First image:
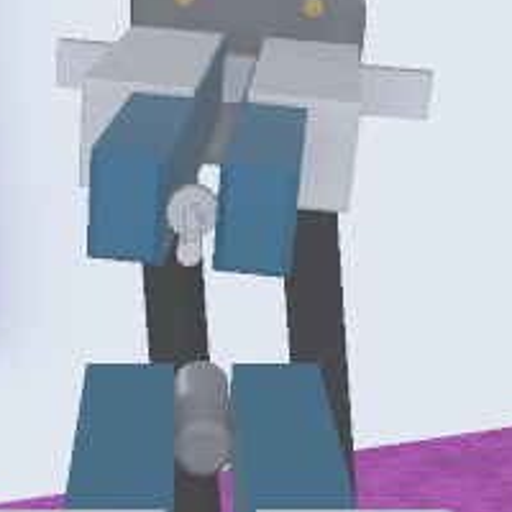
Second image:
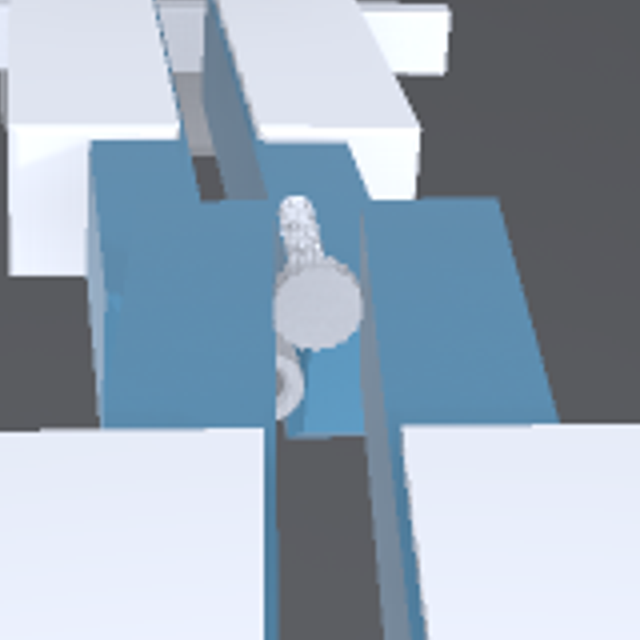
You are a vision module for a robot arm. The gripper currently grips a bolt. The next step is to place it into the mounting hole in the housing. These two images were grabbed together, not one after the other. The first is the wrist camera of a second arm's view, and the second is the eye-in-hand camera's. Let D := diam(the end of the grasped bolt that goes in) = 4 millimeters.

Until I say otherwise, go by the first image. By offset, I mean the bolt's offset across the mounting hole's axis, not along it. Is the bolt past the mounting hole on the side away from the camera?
No
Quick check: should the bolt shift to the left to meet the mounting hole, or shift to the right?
It should shift to the right.
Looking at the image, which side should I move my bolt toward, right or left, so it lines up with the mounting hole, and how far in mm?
Right, 1.1 mm
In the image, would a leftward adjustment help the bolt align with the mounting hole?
No
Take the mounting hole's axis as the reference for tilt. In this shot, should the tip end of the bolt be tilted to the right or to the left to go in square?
It should be tilted to the right.
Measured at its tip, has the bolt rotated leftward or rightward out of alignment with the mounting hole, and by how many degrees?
Leftward, 3°
